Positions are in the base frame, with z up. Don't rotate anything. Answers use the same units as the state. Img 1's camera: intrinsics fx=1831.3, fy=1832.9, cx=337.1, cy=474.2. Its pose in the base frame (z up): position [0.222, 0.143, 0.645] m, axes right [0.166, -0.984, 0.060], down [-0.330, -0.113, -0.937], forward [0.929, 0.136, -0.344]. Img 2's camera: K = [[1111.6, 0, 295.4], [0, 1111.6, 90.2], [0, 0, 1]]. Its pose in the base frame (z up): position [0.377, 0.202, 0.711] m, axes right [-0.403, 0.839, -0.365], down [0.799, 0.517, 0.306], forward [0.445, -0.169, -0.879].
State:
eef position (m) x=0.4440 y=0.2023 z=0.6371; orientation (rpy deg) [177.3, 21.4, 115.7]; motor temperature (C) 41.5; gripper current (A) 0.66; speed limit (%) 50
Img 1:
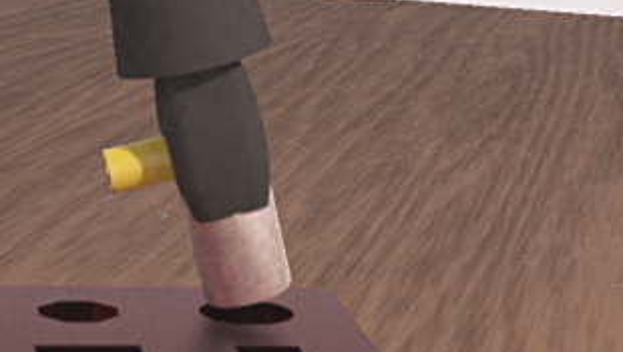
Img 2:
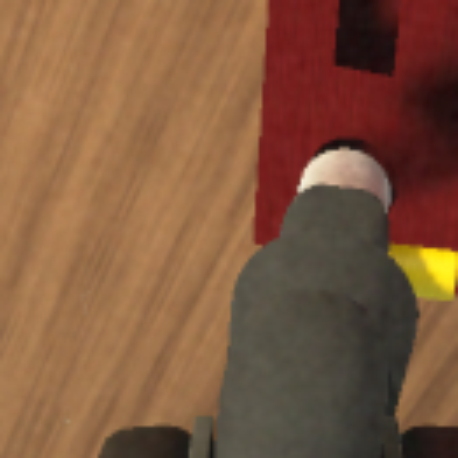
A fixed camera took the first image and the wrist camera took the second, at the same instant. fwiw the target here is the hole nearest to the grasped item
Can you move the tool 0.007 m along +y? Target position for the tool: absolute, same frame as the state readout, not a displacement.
x=0.4440 y=0.2093 z=0.6371
